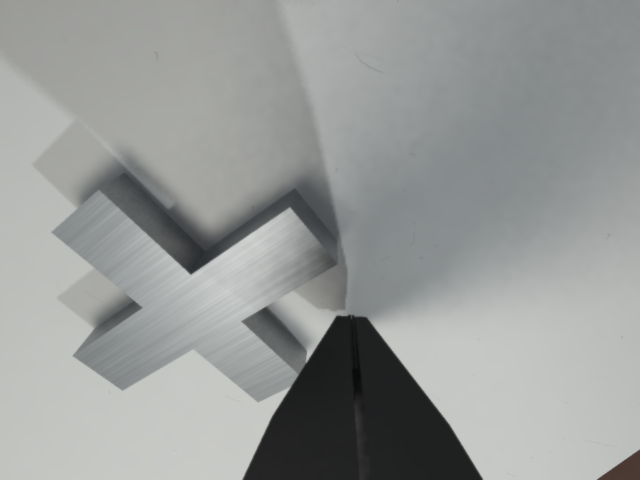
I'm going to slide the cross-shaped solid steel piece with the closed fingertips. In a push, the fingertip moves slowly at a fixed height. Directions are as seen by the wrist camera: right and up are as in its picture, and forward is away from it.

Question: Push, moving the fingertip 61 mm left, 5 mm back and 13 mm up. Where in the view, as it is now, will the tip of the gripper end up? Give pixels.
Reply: (178, 298)

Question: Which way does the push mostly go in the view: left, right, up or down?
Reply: left

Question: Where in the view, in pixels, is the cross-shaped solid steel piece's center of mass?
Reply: (199, 300)

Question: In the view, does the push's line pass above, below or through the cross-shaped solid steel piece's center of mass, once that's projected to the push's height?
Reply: Through it

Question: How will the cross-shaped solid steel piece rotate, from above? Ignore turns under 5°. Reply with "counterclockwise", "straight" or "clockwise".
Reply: straight

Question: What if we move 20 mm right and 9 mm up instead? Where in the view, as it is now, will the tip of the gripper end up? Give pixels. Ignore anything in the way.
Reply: (403, 307)

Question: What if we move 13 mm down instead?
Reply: (349, 367)
